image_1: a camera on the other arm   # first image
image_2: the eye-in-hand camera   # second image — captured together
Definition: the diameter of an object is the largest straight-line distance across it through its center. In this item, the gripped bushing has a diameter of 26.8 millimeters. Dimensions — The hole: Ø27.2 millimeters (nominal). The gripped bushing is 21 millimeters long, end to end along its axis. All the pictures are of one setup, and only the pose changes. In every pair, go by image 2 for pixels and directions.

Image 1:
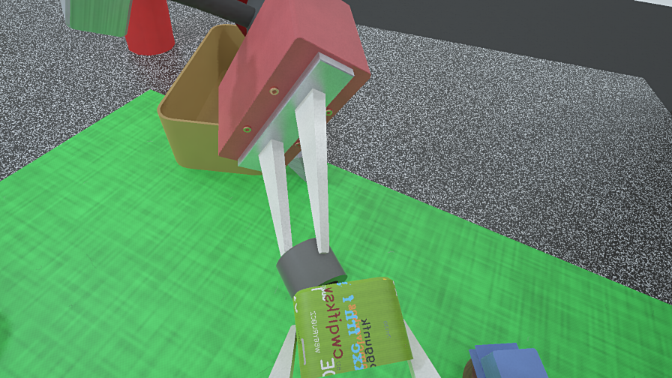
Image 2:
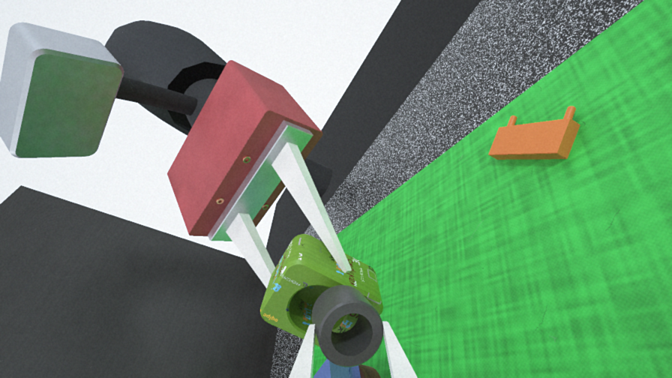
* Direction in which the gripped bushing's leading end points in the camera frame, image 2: [-0.20, -0.02, 0.98]

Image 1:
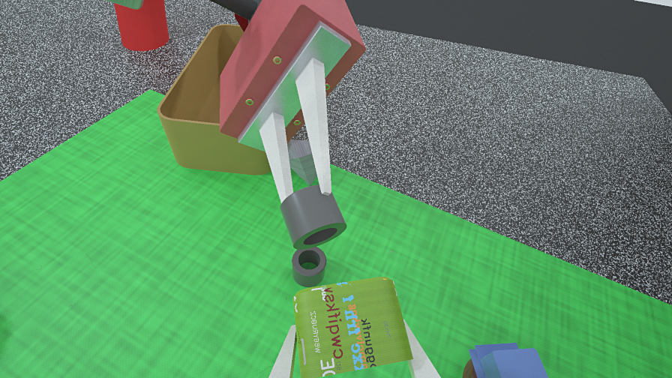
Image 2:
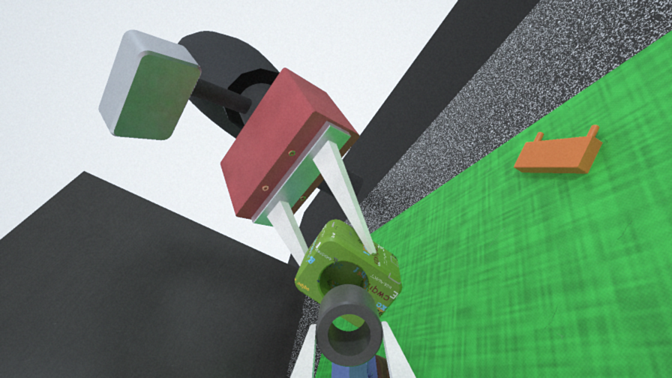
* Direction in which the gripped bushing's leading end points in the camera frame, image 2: [0.02, -0.05, 1.00]

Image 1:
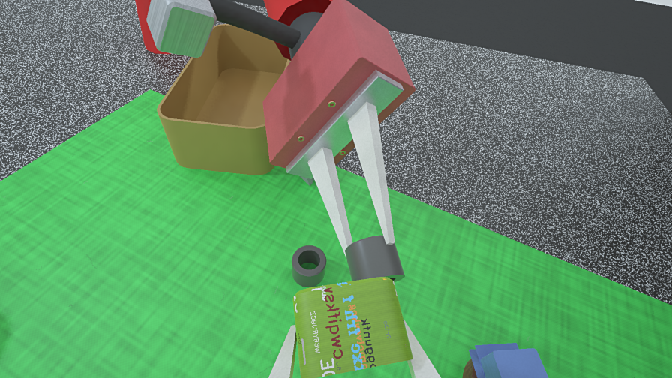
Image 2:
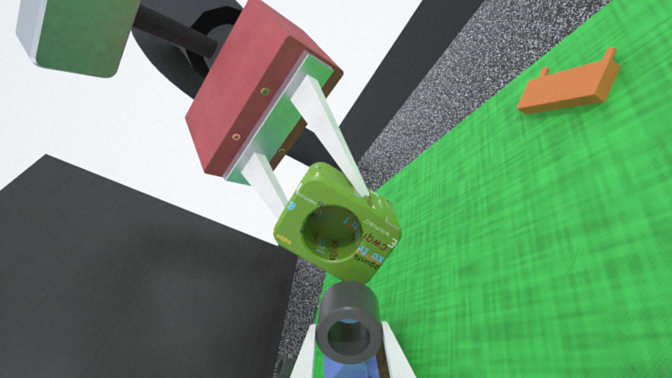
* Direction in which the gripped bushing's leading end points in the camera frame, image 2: [0.06, -0.25, 0.97]

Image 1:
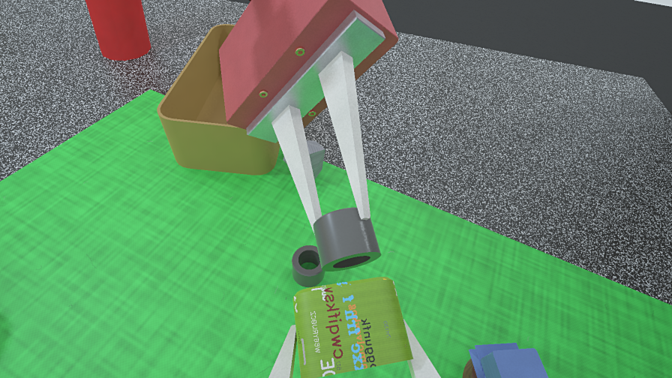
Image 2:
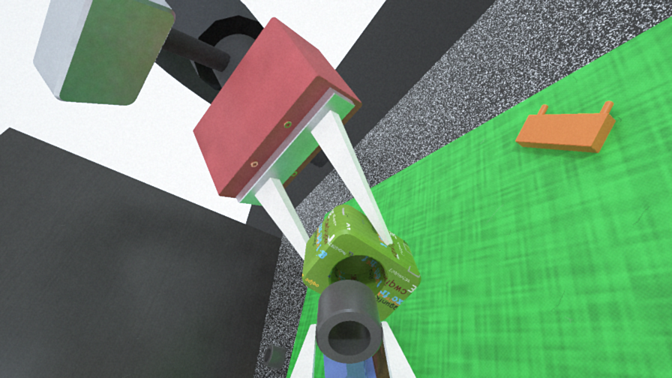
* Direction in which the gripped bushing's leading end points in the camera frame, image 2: [0.00, -0.30, 0.95]

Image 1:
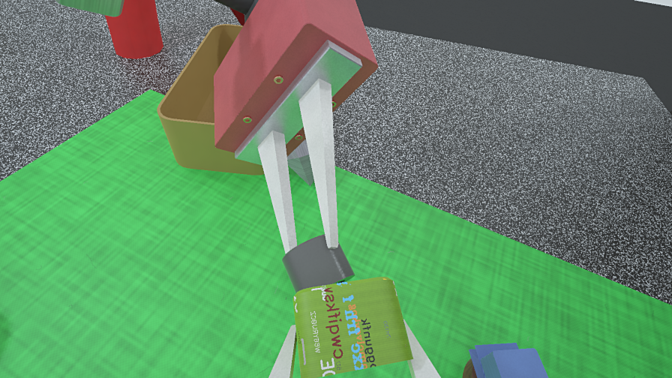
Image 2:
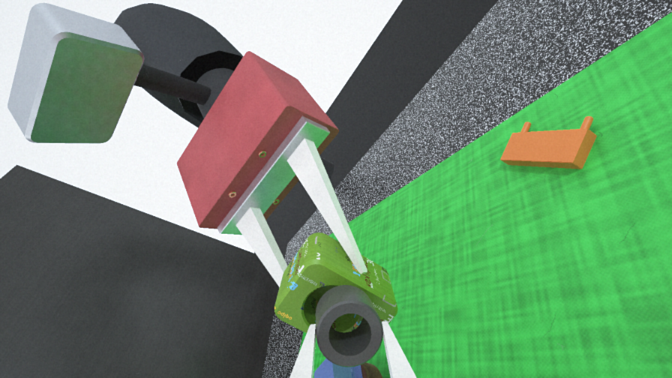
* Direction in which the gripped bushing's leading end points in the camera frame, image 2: [-0.07, -0.02, 1.00]

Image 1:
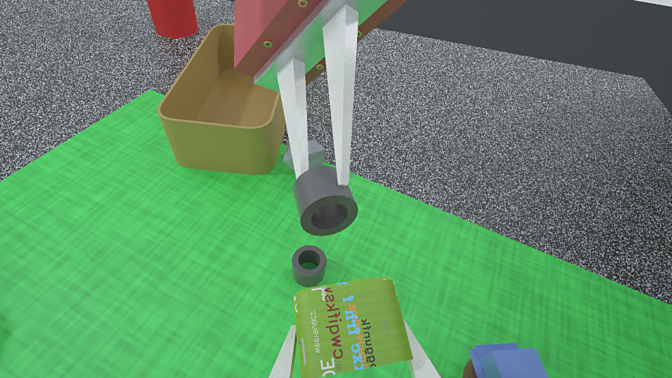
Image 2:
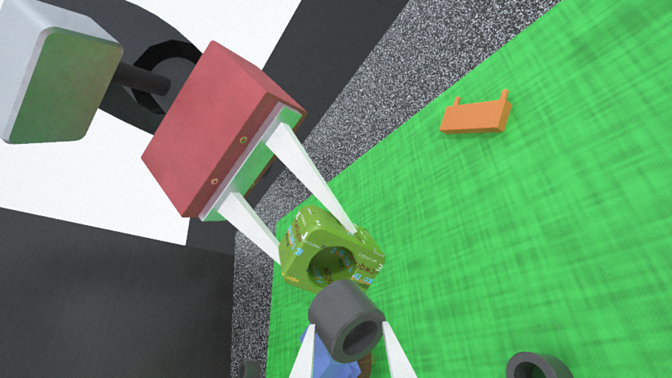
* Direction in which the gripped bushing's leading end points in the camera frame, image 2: [-0.50, -0.38, 0.78]
